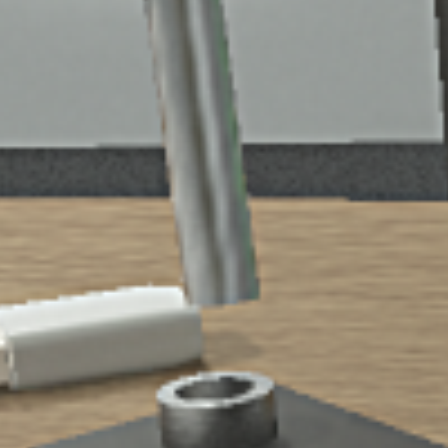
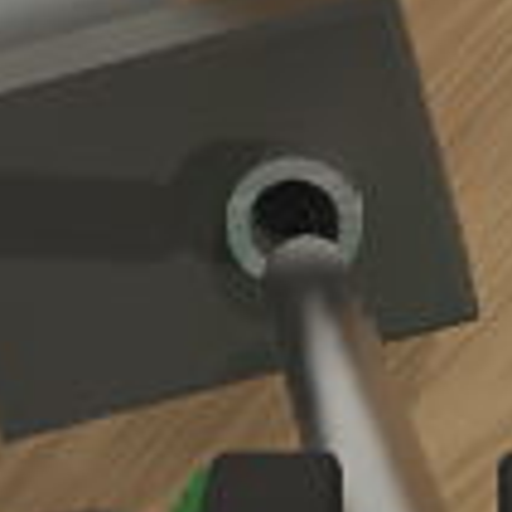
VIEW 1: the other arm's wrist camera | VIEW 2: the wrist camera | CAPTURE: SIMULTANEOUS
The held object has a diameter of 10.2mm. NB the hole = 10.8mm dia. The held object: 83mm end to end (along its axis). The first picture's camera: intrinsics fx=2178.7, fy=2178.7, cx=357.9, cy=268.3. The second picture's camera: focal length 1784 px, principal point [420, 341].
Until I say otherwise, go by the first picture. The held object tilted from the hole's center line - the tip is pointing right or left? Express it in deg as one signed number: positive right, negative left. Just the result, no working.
+2

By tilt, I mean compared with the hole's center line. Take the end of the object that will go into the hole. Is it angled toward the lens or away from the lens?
Toward the lens

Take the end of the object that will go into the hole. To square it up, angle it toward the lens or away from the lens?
Away from the lens

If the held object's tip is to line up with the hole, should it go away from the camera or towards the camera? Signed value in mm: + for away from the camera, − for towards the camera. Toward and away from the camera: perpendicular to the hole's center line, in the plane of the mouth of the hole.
-2.4
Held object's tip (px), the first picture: [223, 301]
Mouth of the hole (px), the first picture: [214, 389]
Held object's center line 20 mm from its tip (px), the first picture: [203, 153]
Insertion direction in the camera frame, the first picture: [0.08, 0.97, 0.24]
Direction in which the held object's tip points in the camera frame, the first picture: [0.12, 0.99, 0.12]
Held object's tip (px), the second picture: [307, 280]
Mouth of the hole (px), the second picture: [294, 224]
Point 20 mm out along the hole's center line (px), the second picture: [288, 282]
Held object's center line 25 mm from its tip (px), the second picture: [334, 365]
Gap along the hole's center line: 11.4 mm
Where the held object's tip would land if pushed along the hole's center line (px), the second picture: [309, 247]
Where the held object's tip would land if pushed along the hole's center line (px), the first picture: [231, 382]

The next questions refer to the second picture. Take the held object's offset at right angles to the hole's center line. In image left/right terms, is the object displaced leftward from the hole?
No
